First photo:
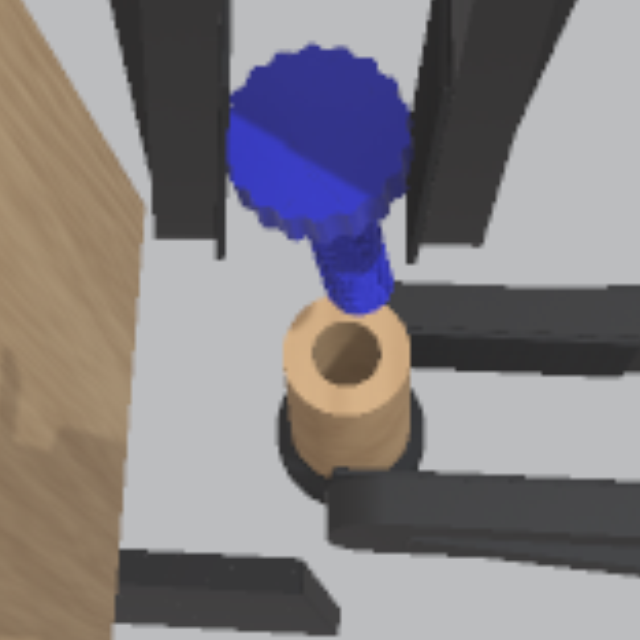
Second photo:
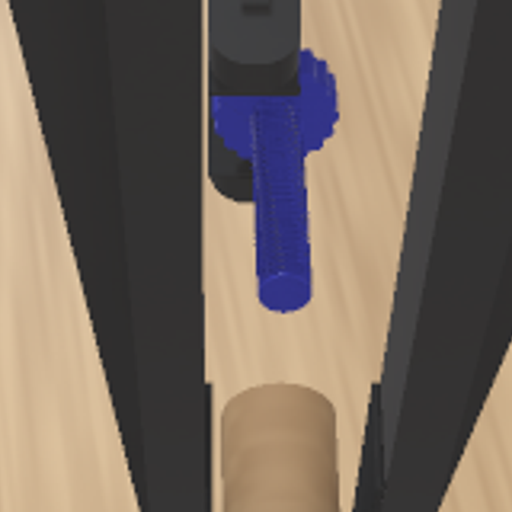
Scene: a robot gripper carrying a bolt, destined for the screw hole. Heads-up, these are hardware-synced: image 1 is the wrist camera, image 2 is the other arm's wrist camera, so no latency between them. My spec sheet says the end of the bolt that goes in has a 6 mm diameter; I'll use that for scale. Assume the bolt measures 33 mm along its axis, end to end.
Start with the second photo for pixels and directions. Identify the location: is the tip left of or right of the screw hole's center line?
Right
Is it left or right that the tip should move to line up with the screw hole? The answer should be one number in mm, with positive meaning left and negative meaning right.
1
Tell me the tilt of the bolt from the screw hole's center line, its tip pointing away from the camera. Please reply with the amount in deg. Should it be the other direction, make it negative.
-5
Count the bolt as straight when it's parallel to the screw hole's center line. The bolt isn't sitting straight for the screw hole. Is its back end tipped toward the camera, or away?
Away
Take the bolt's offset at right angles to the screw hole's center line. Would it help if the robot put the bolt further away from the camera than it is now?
Yes
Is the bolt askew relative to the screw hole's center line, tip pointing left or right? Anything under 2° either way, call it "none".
none
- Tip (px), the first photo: (359, 284)
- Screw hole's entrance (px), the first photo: (346, 353)
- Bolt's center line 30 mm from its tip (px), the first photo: (319, 146)
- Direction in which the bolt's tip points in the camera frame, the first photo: [0.16, 0.41, 0.90]
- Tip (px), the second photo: (285, 295)
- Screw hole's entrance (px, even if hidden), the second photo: (278, 417)
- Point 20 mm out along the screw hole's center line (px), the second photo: (274, 266)
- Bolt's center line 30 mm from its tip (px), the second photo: (275, 107)
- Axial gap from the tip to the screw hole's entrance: 15 mm
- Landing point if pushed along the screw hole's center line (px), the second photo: (288, 409)
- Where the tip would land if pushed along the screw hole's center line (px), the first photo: (361, 343)
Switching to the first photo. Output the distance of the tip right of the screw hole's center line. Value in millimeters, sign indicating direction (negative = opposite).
1
